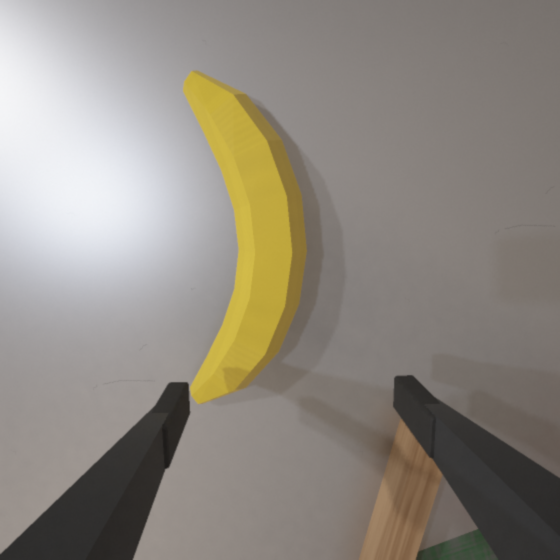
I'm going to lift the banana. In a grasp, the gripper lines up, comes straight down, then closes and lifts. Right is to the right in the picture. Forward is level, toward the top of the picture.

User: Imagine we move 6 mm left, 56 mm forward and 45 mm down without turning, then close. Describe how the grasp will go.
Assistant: It's held firmly, and lifts cleanly.
